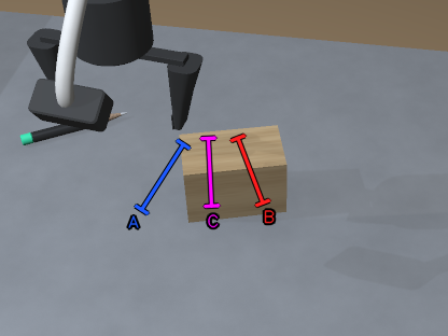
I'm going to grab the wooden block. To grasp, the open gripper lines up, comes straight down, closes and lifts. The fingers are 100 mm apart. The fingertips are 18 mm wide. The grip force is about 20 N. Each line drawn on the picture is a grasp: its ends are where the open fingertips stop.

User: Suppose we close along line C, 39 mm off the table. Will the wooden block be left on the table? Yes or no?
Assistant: No
